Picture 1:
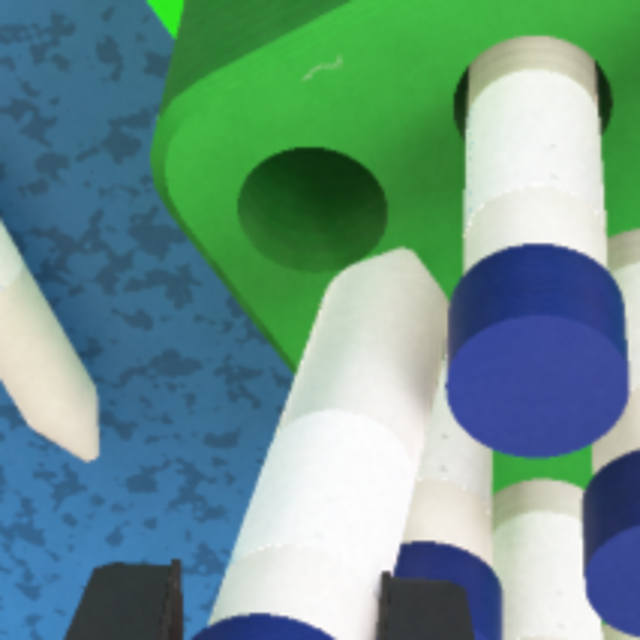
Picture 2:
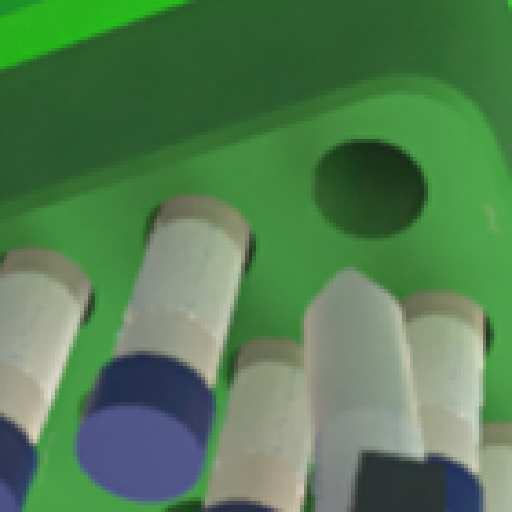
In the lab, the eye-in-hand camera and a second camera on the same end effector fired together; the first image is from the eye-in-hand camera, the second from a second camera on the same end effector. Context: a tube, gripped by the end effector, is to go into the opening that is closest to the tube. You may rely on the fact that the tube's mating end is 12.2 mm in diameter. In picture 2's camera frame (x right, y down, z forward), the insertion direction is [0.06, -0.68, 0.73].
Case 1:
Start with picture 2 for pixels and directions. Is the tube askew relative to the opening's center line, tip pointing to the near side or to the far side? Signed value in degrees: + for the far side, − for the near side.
6
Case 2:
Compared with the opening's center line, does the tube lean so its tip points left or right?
Left
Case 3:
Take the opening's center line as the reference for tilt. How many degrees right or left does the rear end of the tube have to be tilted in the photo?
8° left.
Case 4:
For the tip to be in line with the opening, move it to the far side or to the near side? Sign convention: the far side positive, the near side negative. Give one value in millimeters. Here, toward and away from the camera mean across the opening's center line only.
-9.2
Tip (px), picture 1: (403, 262)
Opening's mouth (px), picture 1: (312, 211)
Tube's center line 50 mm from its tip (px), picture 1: (312, 564)
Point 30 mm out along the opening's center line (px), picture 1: (289, 405)
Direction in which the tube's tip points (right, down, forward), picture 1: [0.17, -0.57, 0.80]
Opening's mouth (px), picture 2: (369, 190)
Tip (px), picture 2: (348, 278)
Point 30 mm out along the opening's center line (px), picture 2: (347, 333)
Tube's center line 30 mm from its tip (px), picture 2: (363, 415)
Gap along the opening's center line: 6.9 mm
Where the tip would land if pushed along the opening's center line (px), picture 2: (353, 248)
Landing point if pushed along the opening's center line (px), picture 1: (405, 220)
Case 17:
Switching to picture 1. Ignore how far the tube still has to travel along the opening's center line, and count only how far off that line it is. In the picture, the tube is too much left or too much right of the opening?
Too much right
